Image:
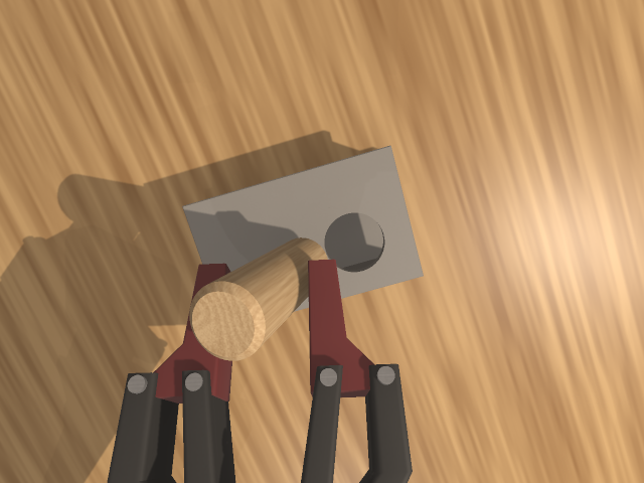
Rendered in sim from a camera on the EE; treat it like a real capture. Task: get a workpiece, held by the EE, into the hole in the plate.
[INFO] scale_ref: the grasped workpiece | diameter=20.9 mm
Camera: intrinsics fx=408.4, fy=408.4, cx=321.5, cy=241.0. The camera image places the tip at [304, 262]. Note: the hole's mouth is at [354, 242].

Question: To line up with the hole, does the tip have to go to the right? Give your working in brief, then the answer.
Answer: Tip at [304, 262], hole at [354, 242]
Gap along the axis ≈ 8.7 mm
Pushed straight in, it lands at [305, 257]
Its miss has a component of 49.2 px to the left
Scale that way ≈ 2.39 px/mm
Offset = 49.2 / 2.39 = 20.6 mm
Answer: Yes
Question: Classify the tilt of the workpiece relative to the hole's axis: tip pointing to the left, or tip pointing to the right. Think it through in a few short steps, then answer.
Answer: Tip at [304, 262]
50 mm back along its center line: [251, 302]
If it were straight, that would be at [297, 304]
The difference has a component of 46.5 px to the left
At about 3.56 px/mm, that's 46.5 / 3.56 = 13.1 mm
Its tail end leans asin(13.1 / 50) = 15° that way, so its tip points to the right
Answer: Right
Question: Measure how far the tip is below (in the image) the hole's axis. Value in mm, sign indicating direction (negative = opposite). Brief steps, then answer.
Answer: Tip at [304, 262], hole at [354, 242]
Gap along the axis ≈ 8.7 mm
Pushed straight in, it lands at [305, 257]
Its miss has a component of 14.9 px toward the bottom of the picture
Scale that way ≈ 2.34 px/mm
Offset = 14.9 / 2.34 = 6.4 mm
Answer: 6.4
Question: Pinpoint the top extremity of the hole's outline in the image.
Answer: [354, 212]
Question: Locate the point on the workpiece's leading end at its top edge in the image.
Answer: [304, 241]
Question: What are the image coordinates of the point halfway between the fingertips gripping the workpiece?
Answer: [270, 272]
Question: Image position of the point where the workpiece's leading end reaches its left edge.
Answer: [284, 261]
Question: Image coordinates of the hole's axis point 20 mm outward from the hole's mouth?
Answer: [358, 252]
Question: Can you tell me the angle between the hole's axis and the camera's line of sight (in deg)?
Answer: 12°
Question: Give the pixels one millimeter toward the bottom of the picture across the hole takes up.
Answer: 2.4
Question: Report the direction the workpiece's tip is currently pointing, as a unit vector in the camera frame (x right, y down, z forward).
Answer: [0.26, -0.18, 0.95]
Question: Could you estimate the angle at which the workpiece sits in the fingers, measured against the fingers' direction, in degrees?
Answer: 55°
